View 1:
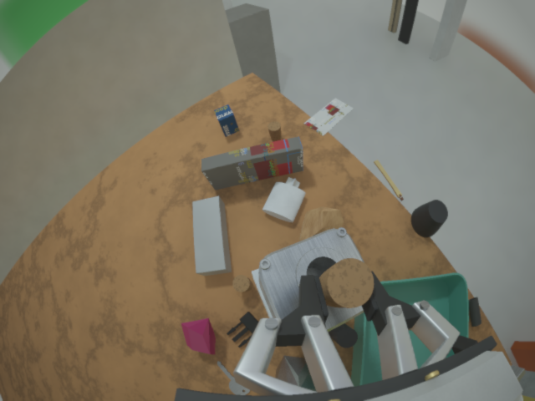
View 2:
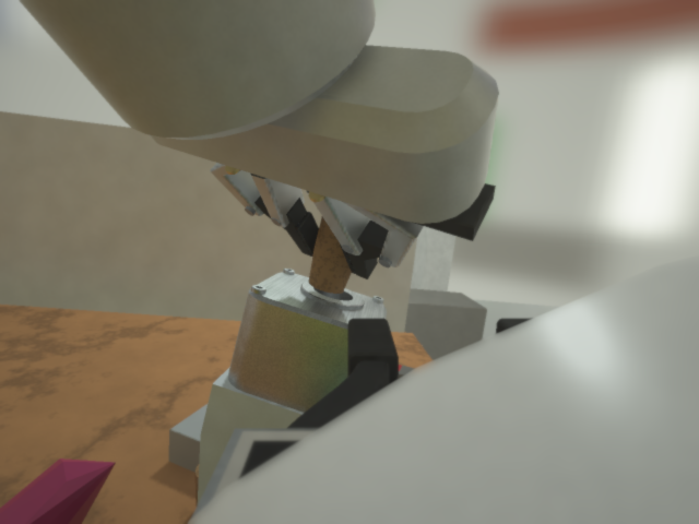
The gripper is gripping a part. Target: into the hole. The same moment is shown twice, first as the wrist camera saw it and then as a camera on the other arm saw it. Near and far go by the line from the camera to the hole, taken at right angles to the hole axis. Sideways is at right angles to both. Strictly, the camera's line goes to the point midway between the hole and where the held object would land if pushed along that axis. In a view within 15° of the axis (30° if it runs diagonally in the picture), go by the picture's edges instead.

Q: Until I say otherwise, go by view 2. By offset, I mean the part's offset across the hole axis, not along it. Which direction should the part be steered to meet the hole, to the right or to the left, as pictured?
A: It should be steered to the right.
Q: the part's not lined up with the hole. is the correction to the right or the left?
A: to the right
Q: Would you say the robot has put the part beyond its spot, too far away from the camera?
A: No
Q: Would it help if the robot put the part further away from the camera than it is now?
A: Yes
